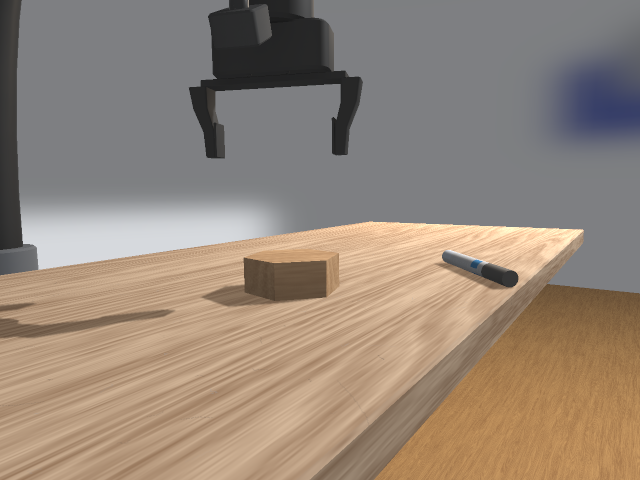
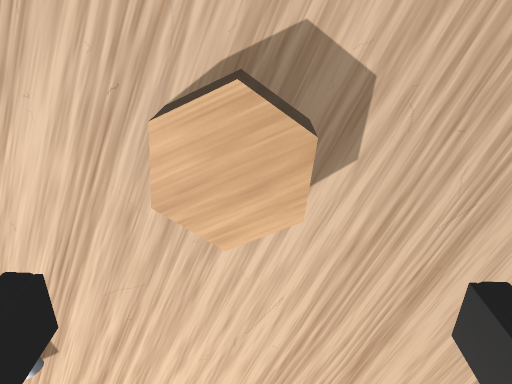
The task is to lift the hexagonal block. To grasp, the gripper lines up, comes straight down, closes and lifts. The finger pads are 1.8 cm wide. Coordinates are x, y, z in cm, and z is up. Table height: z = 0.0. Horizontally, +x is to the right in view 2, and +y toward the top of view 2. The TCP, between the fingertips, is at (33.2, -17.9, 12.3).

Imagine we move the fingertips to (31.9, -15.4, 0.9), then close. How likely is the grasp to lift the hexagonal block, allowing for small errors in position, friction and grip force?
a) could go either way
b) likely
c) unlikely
a

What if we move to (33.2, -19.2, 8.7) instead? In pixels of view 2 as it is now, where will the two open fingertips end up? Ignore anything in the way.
(110, 258) and (403, 264)

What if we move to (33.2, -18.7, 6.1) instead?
(130, 211) and (384, 216)

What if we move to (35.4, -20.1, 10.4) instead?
(163, 312) and (483, 319)
